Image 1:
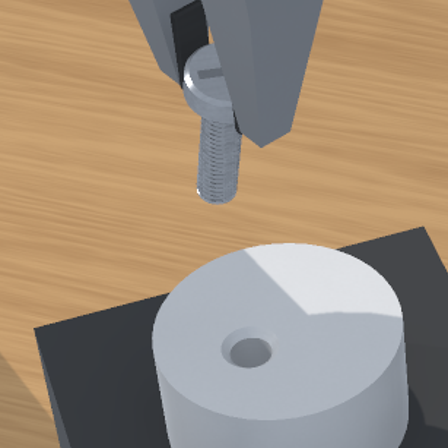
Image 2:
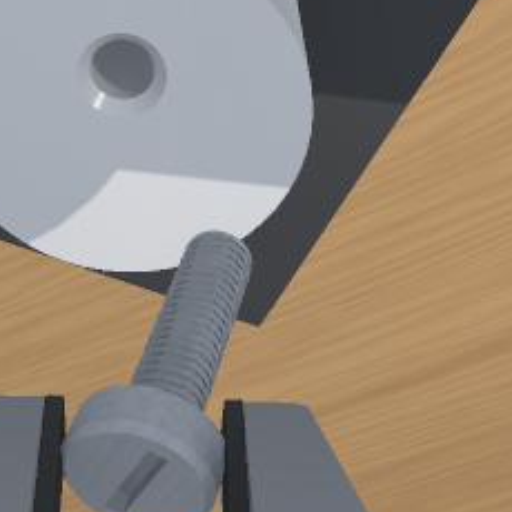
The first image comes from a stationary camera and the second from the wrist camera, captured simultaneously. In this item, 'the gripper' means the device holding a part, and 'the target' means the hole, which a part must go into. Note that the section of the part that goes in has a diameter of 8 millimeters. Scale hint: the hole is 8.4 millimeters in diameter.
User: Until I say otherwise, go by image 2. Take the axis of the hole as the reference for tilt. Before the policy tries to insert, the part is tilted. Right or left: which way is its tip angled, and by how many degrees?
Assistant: Right, 15 degrees
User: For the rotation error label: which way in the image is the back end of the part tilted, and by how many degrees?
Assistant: Left, 15°
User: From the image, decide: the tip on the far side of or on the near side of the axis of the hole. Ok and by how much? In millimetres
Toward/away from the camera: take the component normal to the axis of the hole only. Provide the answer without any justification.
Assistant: 5.0 mm to the far side
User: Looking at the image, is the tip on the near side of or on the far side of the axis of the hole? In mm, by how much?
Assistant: 5.0 mm to the far side
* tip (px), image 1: [216, 189]
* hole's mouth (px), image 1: [250, 347]
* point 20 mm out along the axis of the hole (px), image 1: [240, 272]
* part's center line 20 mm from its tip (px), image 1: [222, 122]
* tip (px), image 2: [219, 257]
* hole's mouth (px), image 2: [122, 76]
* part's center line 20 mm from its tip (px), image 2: [174, 377]
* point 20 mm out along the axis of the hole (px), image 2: [116, 165]
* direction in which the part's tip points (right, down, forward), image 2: [0.25, -0.72, 0.65]
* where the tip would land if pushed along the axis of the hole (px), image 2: [212, 111]
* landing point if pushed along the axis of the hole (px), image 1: [232, 304]
